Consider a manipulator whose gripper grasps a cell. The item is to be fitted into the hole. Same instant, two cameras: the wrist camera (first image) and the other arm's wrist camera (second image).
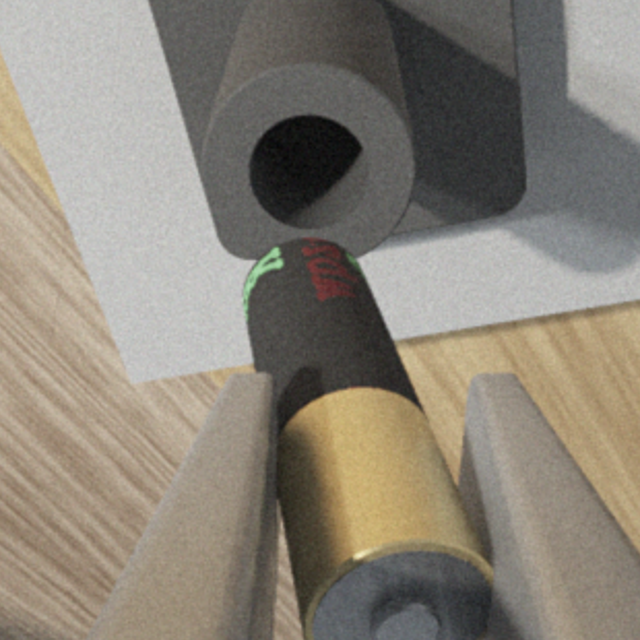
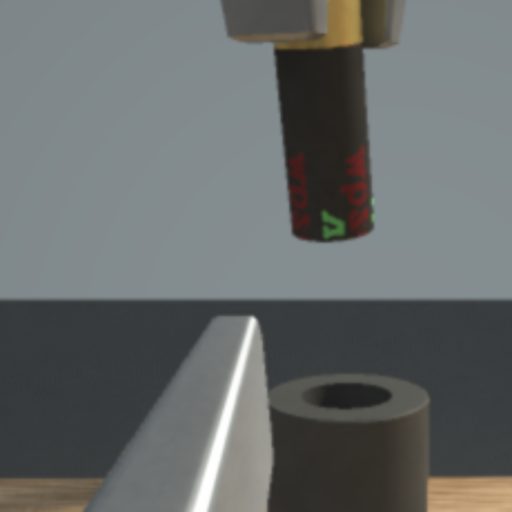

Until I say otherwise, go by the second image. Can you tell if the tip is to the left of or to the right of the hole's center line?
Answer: left

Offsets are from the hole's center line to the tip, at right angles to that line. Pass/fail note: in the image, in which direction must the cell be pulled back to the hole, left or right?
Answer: Right

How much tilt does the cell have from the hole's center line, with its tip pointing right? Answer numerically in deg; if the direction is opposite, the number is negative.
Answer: +3.8

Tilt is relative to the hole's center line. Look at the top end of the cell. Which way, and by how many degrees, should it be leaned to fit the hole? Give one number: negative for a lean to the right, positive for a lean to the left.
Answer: -3.8°

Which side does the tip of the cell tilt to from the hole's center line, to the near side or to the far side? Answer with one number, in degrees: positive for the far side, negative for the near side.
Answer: +8.7

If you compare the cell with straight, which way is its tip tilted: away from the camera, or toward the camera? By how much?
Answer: Away from the camera, 8.7 degrees

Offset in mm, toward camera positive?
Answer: -1 mm
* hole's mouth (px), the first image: [308, 174]
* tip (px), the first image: [304, 294]
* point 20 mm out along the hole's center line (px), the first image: [305, 239]
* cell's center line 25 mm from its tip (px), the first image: [342, 418]
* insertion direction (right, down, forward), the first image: [0.00, -0.59, 0.80]
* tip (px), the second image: [333, 231]
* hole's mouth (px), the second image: [346, 395]
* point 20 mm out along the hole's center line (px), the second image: [345, 285]
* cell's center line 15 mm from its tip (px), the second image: [326, 144]
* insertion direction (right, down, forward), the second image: [0.00, 0.97, 0.25]
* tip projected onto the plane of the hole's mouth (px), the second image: [335, 393]
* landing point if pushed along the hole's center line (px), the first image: [309, 191]
